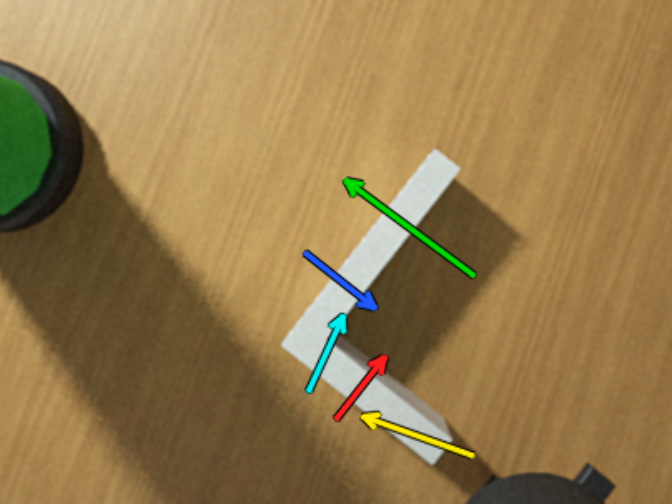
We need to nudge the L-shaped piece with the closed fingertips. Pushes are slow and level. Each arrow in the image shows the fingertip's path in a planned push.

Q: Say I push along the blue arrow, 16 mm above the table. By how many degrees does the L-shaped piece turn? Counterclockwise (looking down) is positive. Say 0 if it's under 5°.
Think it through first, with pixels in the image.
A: The push goes from [306, 253] to [374, 307].
In the image, it goes mostly right.
The center of mass is at [373, 308].
The push's line passes through the center of mass.
Pushing right, through the center of mass, slides it with almost no turn.
Answer: 0
